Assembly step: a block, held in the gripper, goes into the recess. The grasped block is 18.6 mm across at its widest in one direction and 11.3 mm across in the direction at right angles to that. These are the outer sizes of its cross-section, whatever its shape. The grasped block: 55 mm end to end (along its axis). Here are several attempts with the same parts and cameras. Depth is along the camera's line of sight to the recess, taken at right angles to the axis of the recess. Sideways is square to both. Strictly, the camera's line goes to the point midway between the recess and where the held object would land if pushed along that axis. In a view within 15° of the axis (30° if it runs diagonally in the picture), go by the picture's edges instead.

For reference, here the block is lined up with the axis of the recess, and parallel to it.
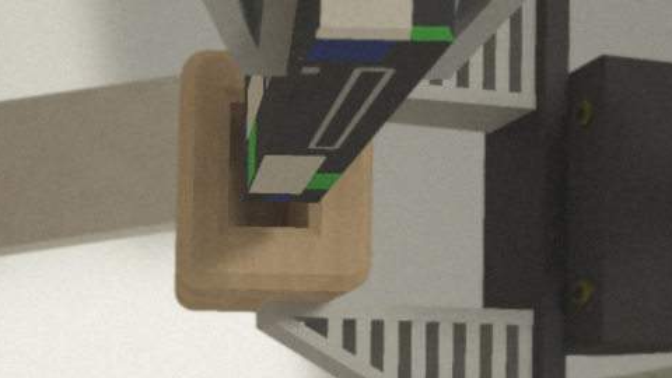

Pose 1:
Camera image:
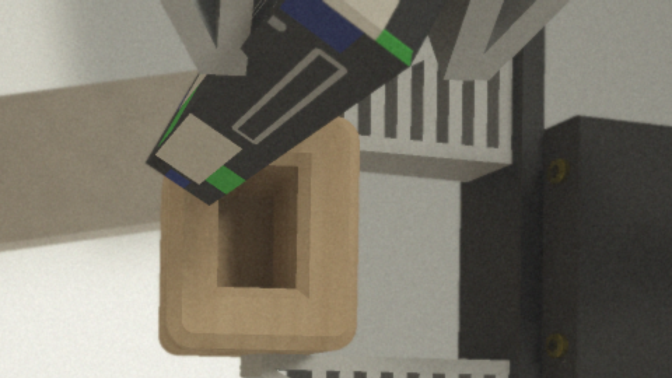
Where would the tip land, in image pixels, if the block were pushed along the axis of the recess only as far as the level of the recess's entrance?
(199, 158)

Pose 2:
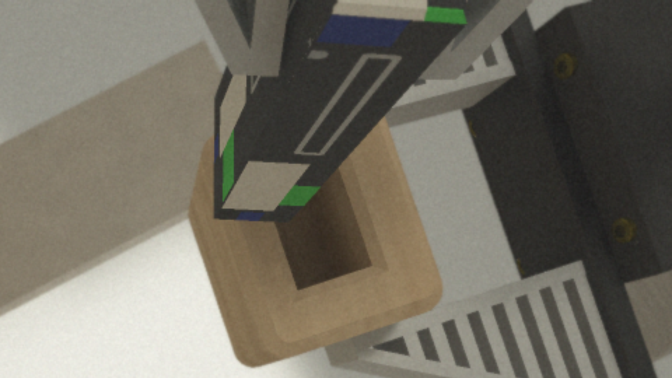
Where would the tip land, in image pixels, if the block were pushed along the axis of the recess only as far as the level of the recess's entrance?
(240, 184)

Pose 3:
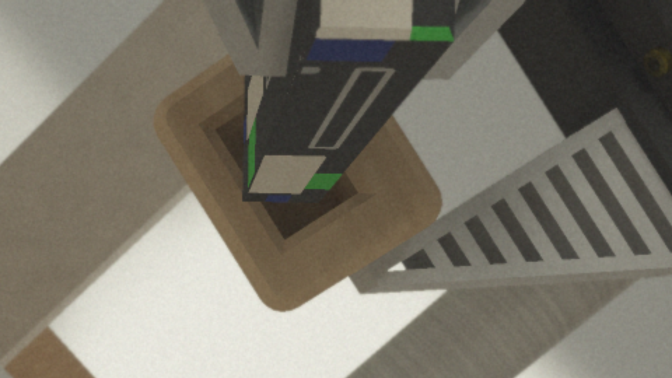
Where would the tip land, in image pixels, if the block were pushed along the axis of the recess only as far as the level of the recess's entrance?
(280, 147)

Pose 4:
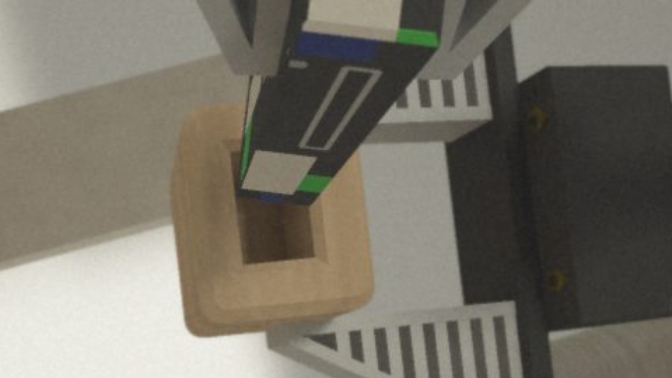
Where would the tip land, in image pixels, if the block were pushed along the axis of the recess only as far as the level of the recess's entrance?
(253, 182)

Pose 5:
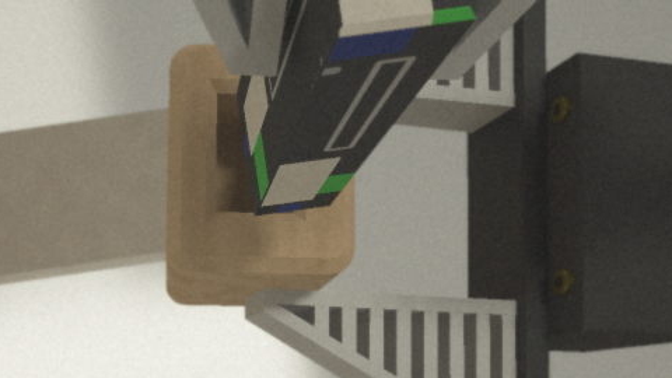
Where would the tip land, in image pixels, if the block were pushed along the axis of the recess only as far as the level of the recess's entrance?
(268, 181)

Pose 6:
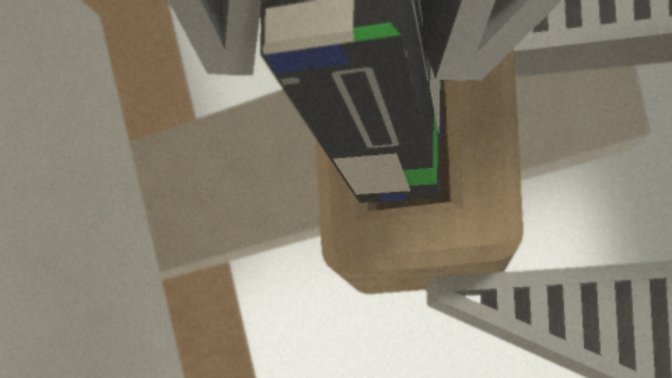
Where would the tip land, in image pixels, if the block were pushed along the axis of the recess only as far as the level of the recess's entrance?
(406, 164)

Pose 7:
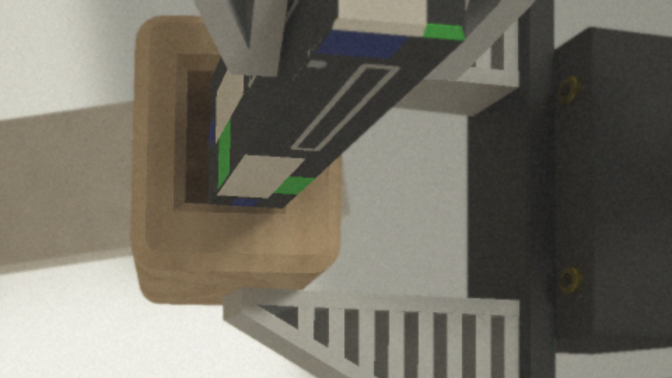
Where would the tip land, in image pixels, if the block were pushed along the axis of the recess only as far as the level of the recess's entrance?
(245, 148)
